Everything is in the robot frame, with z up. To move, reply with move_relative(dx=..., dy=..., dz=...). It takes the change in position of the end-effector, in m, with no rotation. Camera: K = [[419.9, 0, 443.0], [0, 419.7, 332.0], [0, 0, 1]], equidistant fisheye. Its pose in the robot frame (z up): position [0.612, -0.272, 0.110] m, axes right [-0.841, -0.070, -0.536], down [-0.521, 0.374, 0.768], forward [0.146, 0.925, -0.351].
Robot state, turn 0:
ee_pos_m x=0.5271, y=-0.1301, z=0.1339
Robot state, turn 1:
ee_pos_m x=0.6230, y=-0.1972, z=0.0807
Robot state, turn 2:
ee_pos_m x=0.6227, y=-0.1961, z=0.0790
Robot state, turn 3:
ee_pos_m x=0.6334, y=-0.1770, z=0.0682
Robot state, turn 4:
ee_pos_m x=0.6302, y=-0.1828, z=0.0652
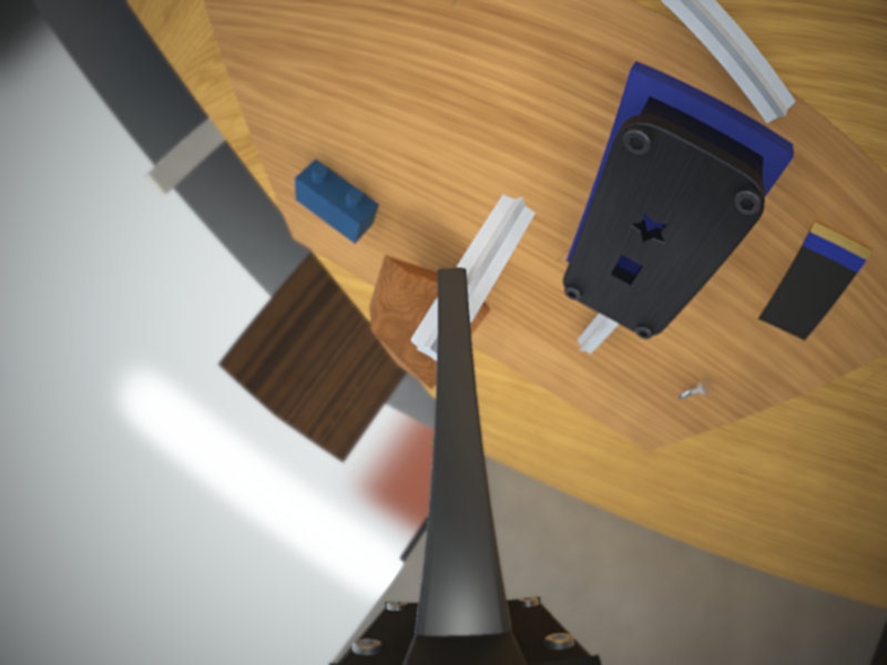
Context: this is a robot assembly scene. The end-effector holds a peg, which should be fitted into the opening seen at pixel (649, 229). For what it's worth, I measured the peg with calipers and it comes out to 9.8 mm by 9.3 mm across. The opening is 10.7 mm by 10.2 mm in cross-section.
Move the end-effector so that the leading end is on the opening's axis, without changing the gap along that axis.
move_relative(dx=-0.0340, dy=-0.0057, dz=0.0000)

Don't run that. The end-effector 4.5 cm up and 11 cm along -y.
move_relative(dx=0.0000, dy=-0.1100, dz=0.0450)
